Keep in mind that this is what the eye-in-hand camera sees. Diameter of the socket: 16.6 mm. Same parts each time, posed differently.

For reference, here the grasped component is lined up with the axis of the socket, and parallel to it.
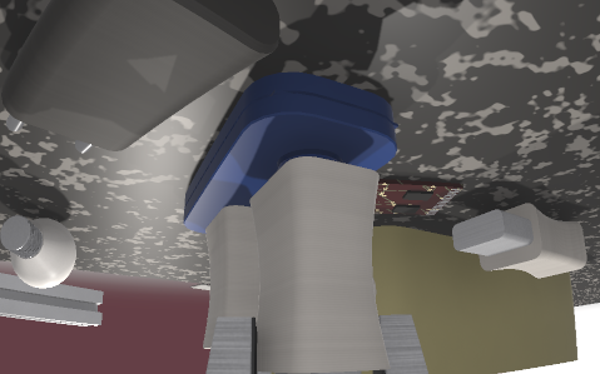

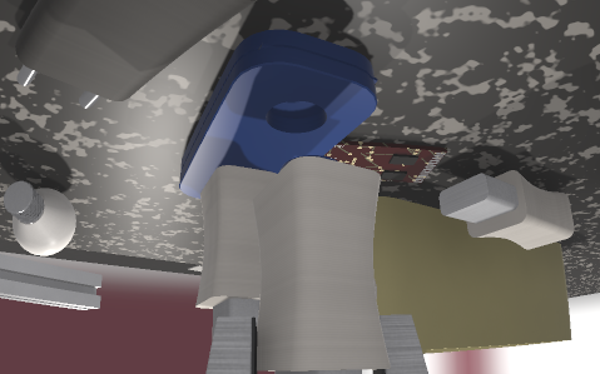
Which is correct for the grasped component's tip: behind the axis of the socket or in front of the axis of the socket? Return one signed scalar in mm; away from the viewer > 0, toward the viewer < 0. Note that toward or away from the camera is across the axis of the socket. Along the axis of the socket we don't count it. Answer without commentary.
-1
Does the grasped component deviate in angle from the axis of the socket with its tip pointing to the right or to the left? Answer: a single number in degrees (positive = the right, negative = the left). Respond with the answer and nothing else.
0.6
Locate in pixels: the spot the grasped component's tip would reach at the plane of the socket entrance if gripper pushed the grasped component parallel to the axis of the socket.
(310, 115)

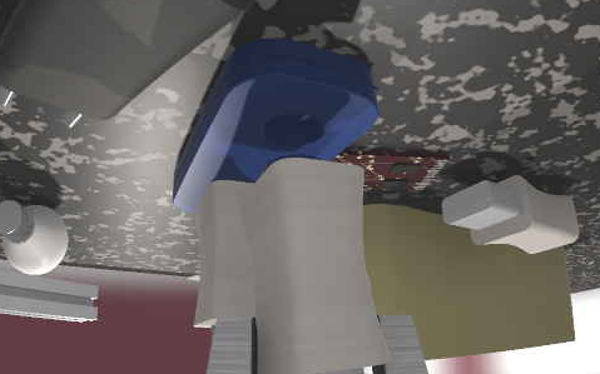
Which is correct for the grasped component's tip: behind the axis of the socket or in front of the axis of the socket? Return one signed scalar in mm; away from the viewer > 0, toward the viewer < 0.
2
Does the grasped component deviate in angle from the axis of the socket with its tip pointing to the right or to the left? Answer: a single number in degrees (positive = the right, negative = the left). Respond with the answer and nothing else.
-3.6
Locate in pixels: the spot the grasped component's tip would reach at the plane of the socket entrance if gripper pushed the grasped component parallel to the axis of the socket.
(292, 134)

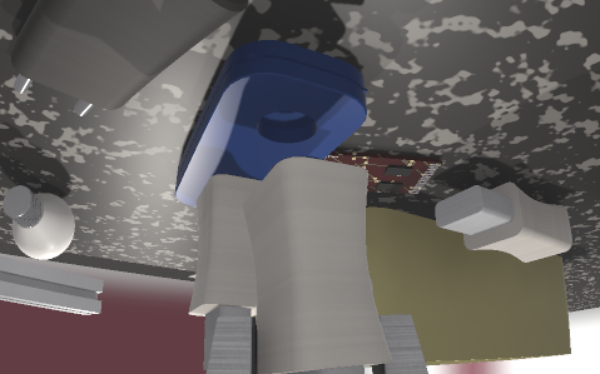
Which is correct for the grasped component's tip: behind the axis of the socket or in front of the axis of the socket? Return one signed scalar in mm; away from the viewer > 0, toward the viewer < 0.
-2
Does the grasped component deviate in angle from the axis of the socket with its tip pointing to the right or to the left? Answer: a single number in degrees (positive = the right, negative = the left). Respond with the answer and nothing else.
-4.9
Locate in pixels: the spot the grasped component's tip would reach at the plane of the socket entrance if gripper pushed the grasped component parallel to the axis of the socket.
(299, 124)

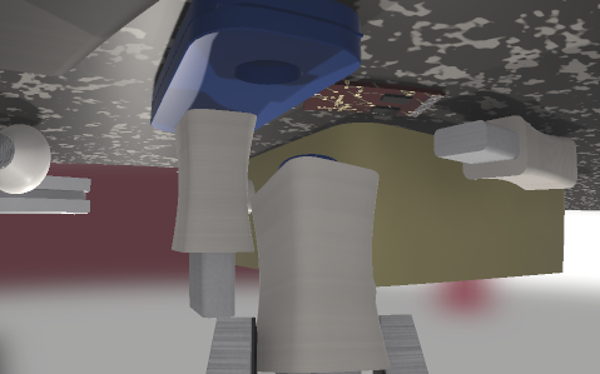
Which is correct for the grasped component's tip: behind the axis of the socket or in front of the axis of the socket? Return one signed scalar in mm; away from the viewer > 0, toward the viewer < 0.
11
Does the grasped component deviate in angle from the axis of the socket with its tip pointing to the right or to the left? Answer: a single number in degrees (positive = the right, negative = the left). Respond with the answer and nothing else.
-1.1
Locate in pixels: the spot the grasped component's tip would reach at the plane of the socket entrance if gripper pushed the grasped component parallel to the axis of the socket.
(310, 88)
